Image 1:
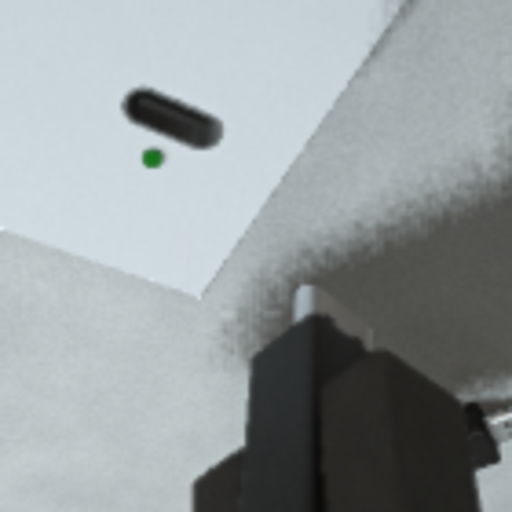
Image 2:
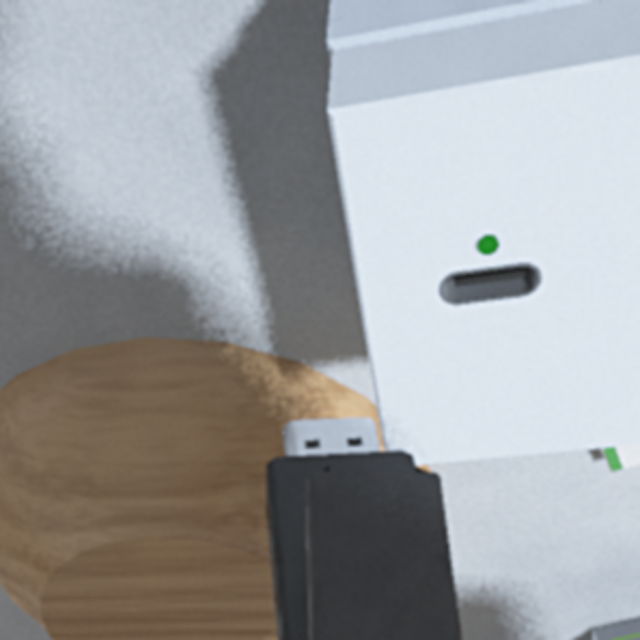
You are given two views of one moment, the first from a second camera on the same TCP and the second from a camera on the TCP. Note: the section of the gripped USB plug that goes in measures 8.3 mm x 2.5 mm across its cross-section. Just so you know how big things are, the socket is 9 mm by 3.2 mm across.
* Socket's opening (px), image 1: [173, 119]
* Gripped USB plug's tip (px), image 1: [333, 312]
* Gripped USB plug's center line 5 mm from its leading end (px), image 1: [333, 353]
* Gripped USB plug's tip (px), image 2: [329, 427]
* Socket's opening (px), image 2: [489, 284]
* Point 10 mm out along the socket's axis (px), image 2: [494, 354]
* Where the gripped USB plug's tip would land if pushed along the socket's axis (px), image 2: [337, 302]
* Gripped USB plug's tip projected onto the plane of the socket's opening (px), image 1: [310, 179]
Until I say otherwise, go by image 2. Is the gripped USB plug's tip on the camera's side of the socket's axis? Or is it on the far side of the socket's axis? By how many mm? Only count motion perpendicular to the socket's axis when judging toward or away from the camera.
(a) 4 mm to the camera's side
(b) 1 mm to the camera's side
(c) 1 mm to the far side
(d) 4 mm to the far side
c
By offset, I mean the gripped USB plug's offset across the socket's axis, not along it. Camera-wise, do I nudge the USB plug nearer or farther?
nearer
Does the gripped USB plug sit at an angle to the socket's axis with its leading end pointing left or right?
Left
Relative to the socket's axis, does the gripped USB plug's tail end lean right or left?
Right
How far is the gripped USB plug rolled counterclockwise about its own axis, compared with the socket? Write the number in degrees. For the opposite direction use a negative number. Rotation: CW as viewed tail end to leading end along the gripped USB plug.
-12
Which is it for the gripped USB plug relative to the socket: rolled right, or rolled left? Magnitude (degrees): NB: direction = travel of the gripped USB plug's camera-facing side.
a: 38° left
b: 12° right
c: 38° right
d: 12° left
b
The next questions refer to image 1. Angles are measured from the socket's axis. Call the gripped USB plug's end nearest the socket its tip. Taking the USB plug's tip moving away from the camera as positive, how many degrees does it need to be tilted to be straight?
-5°
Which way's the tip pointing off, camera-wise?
Away from the camera.
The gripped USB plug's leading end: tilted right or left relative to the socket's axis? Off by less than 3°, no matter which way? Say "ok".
Right
